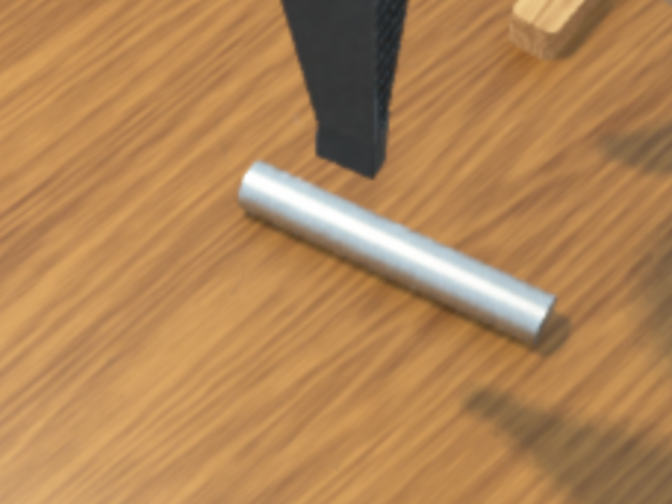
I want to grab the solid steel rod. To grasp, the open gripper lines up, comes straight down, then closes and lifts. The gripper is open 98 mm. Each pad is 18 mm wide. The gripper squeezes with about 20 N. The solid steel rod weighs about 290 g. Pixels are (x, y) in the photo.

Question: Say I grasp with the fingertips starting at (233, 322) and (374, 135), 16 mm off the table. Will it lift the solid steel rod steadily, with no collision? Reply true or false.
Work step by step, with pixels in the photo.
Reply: Way in: clear.
The fingers overlap it by 3 mm from their tips.
They meet a corner or a slope.
That's too steep for friction to hold.
Answer: false
